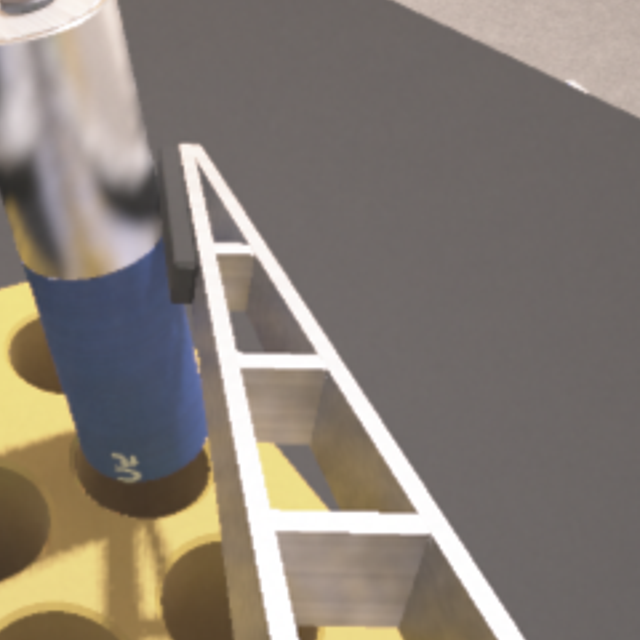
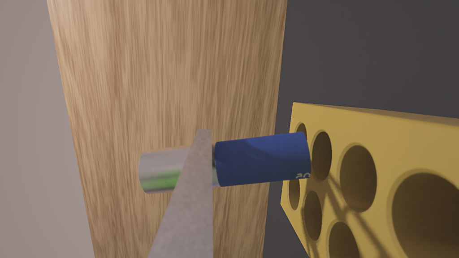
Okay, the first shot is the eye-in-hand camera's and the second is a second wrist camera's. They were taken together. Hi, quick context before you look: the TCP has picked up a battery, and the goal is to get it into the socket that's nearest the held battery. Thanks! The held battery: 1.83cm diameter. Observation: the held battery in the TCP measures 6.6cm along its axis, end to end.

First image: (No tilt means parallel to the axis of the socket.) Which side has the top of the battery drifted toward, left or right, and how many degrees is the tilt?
Left, 15°
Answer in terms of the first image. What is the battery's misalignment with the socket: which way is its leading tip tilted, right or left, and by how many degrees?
Right, 15 degrees
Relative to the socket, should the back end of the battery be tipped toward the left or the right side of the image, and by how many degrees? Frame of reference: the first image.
Toward the right side, 15 degrees
